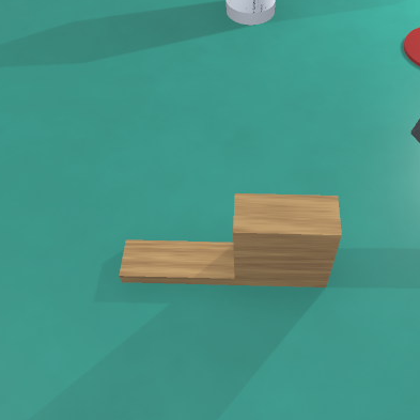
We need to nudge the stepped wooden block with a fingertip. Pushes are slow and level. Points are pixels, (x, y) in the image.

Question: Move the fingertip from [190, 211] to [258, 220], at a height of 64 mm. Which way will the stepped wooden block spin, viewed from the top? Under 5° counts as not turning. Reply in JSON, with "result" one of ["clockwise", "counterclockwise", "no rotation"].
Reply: {"result": "no rotation"}
